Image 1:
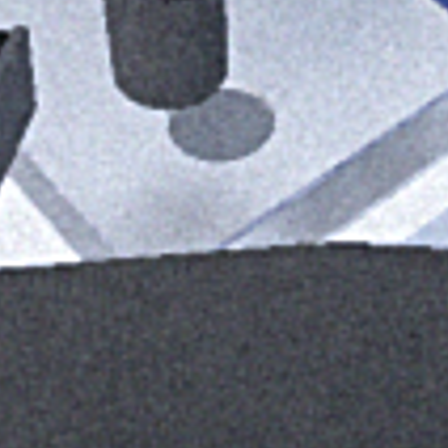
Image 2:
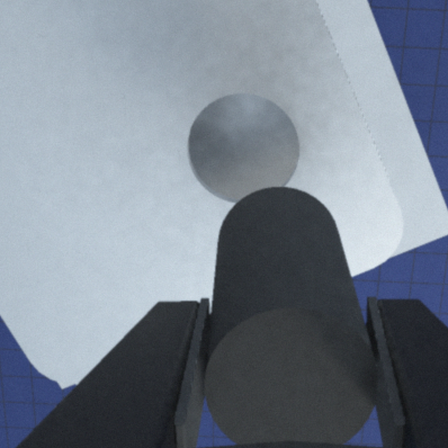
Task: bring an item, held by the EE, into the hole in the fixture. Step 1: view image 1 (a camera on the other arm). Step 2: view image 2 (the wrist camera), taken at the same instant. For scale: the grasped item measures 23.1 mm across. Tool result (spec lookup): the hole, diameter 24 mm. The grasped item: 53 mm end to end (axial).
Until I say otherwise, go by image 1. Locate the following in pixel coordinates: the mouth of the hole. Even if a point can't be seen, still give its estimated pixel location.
(221, 120)
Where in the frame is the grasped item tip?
(170, 66)
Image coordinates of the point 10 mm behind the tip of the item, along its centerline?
(167, 31)
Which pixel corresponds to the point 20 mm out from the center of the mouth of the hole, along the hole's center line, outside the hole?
(216, 56)
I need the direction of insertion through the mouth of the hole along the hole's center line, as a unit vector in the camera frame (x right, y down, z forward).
[0.01, 0.71, 0.70]
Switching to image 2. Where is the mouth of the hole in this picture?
(243, 150)
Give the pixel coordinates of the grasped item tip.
(278, 245)
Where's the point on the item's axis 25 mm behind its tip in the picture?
(283, 299)
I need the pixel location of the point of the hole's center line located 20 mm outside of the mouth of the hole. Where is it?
(238, 177)
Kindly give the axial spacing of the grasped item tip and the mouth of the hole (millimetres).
28 mm
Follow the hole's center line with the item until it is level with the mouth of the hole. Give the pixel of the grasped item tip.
(279, 198)
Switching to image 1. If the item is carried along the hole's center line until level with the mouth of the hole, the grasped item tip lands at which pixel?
(181, 157)
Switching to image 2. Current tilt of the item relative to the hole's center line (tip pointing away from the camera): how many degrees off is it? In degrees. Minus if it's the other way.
+1
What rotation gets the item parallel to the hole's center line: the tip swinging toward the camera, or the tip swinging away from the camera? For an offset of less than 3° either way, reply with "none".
none
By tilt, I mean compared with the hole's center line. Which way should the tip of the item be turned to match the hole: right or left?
Right
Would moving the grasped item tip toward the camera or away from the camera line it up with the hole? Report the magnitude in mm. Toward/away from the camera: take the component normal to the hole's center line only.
Toward, 10 mm
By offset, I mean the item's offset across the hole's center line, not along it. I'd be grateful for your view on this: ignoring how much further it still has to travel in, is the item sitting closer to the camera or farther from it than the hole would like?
farther
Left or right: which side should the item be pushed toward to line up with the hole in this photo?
left
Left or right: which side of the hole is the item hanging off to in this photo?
right
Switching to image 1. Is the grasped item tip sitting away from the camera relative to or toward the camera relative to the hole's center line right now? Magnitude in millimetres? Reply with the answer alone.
Toward, 9 mm
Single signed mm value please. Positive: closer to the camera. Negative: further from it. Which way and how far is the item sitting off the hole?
9
